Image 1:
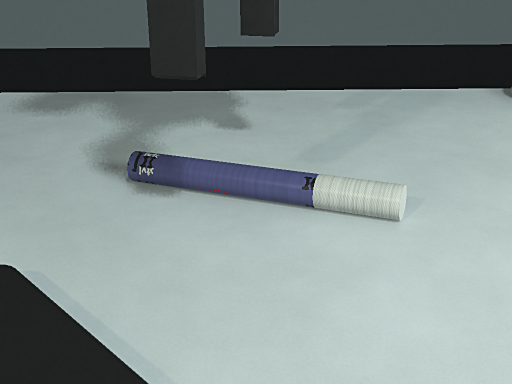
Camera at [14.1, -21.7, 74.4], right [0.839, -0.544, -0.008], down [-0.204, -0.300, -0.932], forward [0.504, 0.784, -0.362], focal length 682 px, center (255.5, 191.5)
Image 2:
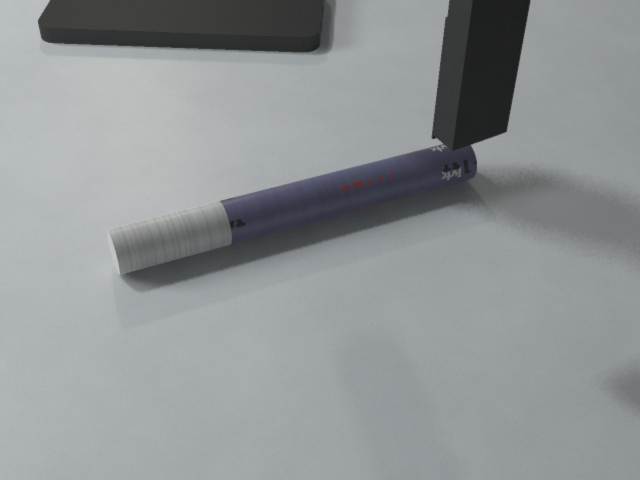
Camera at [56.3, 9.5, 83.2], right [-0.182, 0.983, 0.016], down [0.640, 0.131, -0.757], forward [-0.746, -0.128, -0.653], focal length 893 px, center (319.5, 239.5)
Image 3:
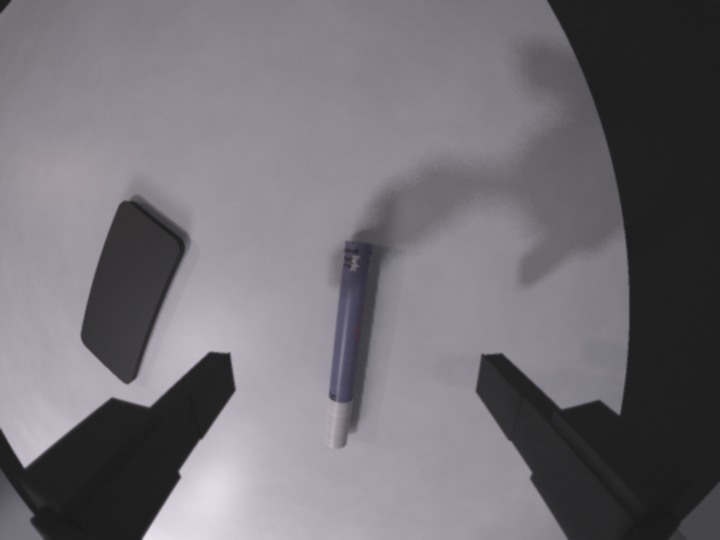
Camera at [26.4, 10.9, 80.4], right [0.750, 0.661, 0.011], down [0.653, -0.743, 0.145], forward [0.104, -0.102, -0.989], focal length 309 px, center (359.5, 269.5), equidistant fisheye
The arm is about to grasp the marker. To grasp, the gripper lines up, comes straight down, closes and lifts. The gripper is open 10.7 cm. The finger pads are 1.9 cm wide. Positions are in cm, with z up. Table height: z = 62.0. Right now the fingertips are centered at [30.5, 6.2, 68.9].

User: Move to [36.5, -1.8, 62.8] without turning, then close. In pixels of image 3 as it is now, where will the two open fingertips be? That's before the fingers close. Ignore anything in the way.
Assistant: [275, 450] and [419, 452]

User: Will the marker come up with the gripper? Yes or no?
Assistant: No

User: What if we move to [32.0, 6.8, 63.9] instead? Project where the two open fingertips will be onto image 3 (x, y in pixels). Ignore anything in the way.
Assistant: [290, 343] and [471, 342]

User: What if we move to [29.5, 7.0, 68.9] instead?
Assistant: [225, 344] and [477, 346]

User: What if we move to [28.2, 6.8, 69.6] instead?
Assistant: [194, 332] and [461, 337]

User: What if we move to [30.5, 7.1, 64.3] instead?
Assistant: [272, 324] and [461, 324]

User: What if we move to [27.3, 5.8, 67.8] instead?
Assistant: [189, 321] and [418, 327]

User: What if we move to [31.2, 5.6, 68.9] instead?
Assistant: [239, 389] and [478, 390]

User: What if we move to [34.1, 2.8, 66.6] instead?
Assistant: [269, 430] and [459, 429]

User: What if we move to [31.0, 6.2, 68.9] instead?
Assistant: [243, 380] and [486, 379]
